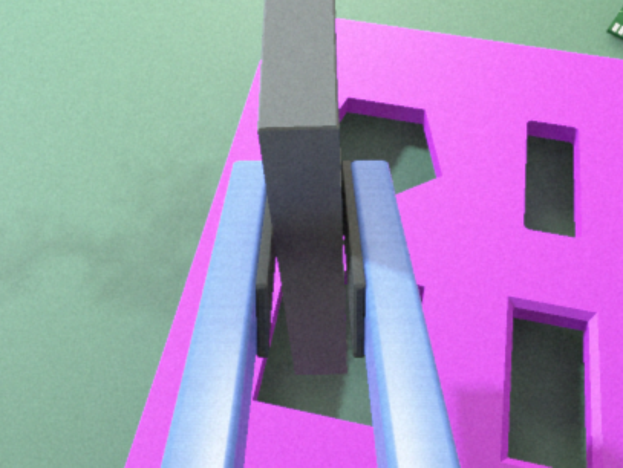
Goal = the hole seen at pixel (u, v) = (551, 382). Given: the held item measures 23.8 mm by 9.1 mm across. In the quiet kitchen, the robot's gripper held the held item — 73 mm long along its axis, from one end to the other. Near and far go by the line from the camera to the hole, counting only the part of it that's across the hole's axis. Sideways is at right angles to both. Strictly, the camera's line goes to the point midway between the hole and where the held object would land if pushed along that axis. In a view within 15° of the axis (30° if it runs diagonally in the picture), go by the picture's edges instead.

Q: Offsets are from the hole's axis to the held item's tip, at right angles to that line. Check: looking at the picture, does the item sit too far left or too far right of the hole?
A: Too far left
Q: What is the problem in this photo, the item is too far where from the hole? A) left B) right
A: A
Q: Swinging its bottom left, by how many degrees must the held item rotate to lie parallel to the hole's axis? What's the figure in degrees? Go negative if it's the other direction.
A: 2
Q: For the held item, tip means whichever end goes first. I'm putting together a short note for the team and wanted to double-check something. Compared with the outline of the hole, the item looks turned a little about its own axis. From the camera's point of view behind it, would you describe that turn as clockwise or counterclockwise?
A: Counterclockwise
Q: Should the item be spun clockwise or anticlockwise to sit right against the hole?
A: clockwise
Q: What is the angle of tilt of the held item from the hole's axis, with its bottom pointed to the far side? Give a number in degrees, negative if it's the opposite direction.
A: 2
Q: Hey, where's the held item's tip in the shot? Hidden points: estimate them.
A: [320, 308]
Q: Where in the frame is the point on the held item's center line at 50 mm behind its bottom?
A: [307, 155]
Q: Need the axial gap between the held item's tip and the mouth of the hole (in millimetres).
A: 23.8 mm
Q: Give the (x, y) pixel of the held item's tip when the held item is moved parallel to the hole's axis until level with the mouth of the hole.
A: [320, 360]
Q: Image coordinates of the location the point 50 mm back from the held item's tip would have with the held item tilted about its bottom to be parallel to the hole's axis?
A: [321, 150]
